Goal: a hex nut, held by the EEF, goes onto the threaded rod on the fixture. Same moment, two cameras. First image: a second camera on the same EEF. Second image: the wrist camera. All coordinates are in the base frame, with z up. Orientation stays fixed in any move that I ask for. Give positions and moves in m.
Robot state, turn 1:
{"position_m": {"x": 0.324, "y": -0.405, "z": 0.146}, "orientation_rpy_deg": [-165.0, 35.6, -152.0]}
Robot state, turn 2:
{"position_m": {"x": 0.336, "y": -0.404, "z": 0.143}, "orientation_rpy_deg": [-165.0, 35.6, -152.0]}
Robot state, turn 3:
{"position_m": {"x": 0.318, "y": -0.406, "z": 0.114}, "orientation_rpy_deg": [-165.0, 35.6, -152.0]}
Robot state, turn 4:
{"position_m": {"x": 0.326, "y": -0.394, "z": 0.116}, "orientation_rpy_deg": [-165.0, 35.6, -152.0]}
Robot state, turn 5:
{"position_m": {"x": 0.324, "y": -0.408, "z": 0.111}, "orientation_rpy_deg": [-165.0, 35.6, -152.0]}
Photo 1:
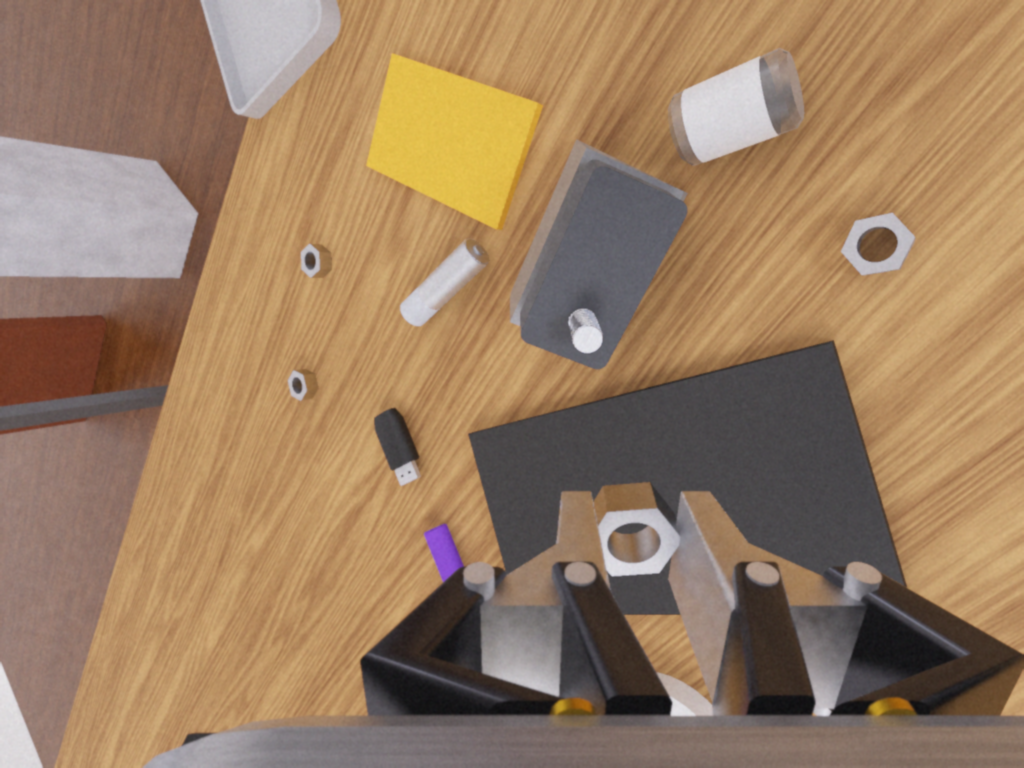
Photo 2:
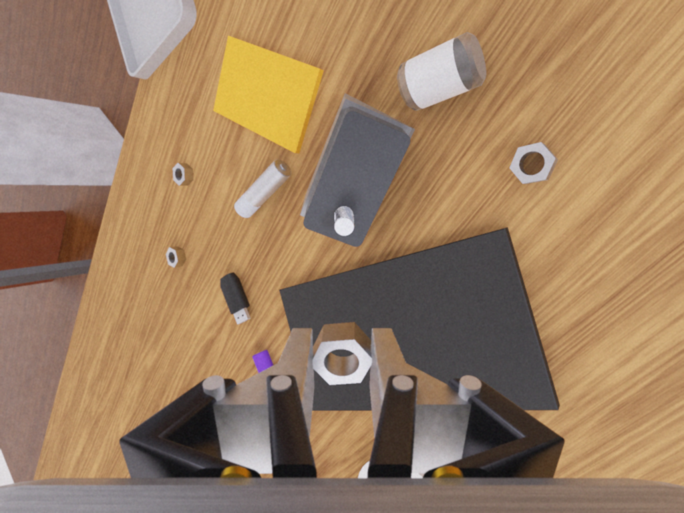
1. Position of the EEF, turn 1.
{"x": 0.324, "y": -0.405, "z": 0.146}
